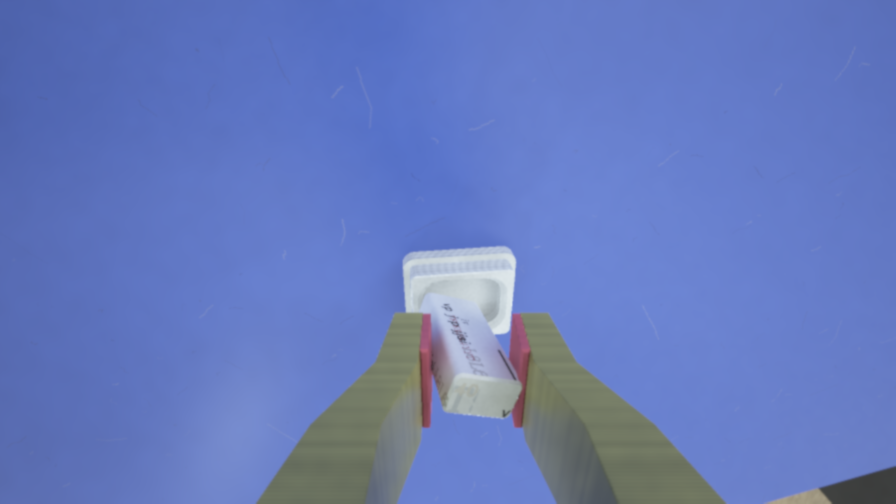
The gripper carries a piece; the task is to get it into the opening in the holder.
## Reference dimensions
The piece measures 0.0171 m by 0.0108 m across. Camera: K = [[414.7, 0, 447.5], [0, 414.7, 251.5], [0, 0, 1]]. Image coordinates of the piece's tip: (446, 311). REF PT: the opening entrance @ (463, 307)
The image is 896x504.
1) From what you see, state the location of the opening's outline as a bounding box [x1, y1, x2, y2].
[423, 281, 501, 331]

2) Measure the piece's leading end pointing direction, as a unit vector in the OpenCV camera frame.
[-0.22, -0.38, 0.90]

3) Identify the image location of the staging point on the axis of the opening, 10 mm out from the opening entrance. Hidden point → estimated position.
(468, 328)

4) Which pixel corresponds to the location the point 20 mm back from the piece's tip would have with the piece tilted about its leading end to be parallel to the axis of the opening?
(456, 359)

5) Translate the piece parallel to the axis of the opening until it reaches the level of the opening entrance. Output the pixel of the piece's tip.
(444, 302)

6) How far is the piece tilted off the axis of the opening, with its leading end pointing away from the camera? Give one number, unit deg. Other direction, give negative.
7

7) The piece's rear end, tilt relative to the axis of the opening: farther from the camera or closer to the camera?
closer

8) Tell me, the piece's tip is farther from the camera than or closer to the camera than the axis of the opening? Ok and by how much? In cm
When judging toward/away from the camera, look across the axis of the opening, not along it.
0.37 cm closer

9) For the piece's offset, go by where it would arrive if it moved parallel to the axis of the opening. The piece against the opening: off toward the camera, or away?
toward the camera

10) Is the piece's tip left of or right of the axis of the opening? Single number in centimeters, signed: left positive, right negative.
0.53

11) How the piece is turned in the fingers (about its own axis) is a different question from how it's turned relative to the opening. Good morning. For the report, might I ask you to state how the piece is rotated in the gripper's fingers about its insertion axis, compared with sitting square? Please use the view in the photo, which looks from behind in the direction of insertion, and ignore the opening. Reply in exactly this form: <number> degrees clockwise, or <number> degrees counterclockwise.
19 degrees clockwise

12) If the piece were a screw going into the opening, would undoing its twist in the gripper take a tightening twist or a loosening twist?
It would take a loosening twist of 19 degrees.

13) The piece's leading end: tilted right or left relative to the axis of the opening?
left

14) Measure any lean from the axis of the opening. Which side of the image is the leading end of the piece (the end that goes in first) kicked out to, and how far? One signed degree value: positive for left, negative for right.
7°

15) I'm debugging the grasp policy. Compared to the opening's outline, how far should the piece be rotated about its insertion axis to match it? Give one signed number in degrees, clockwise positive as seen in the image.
-21°

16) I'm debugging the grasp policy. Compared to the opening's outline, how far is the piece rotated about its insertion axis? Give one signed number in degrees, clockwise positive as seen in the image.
21°
